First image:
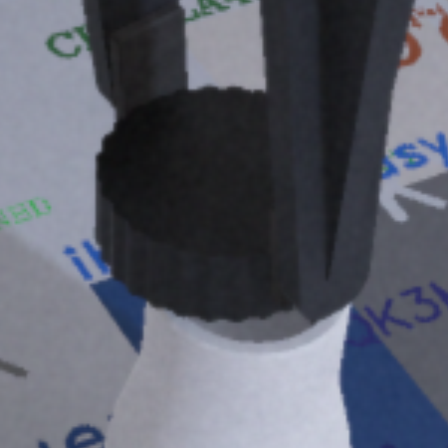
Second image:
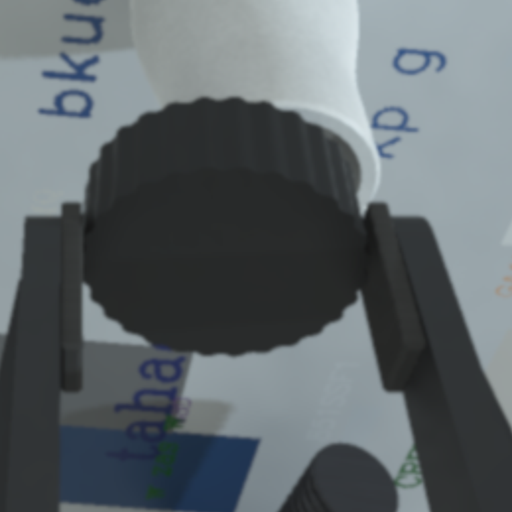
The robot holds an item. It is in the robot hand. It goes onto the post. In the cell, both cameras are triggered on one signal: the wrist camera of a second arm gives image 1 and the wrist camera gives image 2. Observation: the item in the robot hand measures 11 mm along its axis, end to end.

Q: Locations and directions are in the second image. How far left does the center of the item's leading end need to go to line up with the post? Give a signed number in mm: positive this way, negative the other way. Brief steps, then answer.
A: Leading end at [218, 197], post at [273, 184]
Gap along the axis ≈ 2.5 mm
Pushed straight on, it lands at [216, 182]
Its miss has a component of 56.5 px left
Scale that way ≈ 8.2 px/mm
Offset = 56.5 / 8.2 = 6.9 mm
=> -6.9
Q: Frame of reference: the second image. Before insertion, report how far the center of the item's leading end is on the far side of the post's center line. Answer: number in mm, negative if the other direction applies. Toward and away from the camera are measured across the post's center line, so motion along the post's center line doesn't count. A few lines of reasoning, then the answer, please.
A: The second image: leading end at [218, 197], post at [273, 184]
The first image: leading end at [220, 232], post at [250, 280]
Let g be the gap along the axis, d the offset away from the second image's camera, and s the offset to the right in the second image
s ≈ -6.9 mm
In the second image it looks 0.5 mm out along the axis: 0.71 g + 0.7 d + 0.03 s = 0.5
In the first image it looks 5.6 mm out along the axis: 0.7 g - 0.57 d - 0.43 s = 5.6
Solving: g = 2.5 mm, d = -1.5 mm
=> -1.5
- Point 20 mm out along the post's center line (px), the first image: [265, 166]
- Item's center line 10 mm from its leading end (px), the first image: [223, 174]
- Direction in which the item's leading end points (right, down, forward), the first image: [0.01, 0.74, 0.68]
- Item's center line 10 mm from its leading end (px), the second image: [222, 261]
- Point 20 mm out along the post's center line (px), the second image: [298, 317]
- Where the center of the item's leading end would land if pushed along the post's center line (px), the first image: [218, 246]
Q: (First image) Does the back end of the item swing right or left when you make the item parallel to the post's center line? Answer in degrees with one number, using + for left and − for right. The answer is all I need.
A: -2
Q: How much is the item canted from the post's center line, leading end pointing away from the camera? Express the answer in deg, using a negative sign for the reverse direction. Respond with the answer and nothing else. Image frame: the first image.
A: -1
